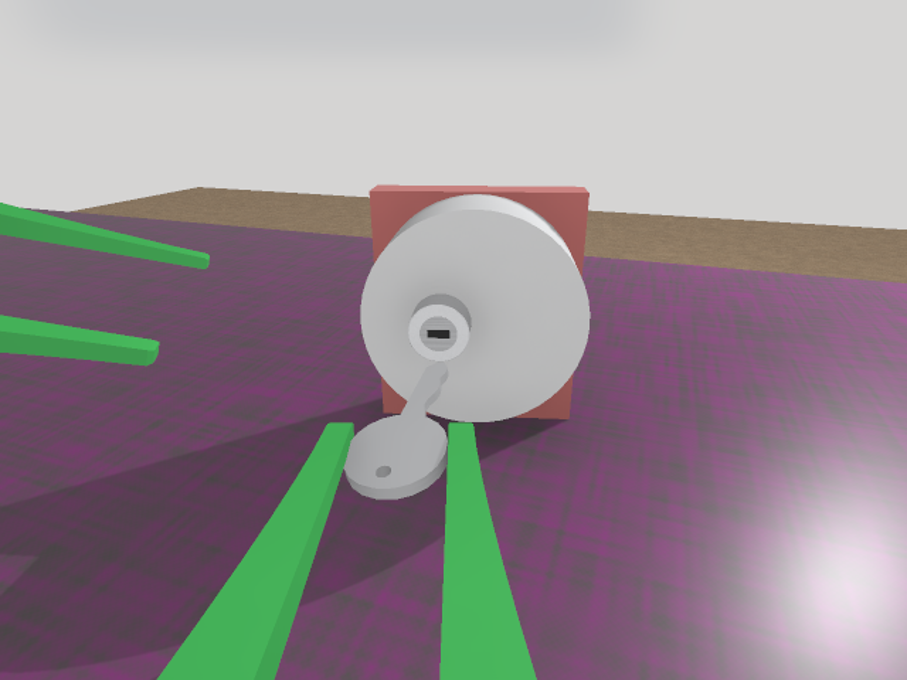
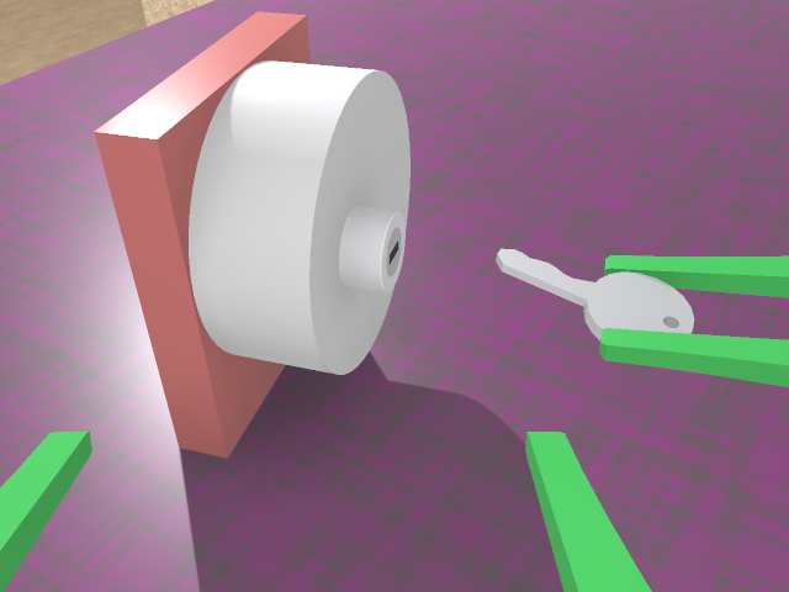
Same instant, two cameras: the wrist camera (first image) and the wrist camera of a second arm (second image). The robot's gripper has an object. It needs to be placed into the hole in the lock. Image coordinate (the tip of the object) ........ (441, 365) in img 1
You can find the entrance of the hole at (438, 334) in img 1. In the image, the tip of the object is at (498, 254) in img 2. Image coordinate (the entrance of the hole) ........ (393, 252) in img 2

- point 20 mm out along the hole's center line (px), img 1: (432, 358)
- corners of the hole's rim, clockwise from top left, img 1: (426, 329), (449, 330), (449, 338), (427, 337)
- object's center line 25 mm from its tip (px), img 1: (415, 417)
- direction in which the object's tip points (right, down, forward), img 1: [0.27, -0.52, 0.81]
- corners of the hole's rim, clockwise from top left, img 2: (398, 239), (398, 249), (389, 265), (389, 255)
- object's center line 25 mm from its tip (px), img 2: (584, 291)
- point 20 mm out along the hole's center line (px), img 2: (464, 262)
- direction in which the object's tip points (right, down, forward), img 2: [-0.86, -0.40, 0.31]
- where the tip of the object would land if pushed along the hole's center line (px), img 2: (398, 240)
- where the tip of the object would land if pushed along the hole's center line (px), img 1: (449, 330)
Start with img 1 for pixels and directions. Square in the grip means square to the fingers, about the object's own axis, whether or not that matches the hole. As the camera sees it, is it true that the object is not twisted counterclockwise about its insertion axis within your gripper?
No
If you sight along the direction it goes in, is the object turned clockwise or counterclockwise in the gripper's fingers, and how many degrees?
Counterclockwise, 8 degrees
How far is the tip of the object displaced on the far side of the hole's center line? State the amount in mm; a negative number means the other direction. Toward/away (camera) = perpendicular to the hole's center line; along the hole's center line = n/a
-2
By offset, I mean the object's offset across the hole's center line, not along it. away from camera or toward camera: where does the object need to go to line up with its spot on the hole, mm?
away from camera, 2 mm
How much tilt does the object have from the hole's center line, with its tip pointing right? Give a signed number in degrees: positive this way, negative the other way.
9
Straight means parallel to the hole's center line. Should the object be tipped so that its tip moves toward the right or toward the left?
Its tip should move toward the left.
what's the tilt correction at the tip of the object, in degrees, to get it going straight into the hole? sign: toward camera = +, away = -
-12°
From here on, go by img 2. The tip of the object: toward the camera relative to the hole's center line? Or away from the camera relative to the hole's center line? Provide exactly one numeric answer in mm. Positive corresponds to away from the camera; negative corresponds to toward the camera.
2
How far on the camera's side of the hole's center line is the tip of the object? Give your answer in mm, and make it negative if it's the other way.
-2
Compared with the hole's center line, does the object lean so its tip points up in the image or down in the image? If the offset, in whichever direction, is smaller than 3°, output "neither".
up
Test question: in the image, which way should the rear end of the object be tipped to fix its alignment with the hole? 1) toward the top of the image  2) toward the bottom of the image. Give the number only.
1
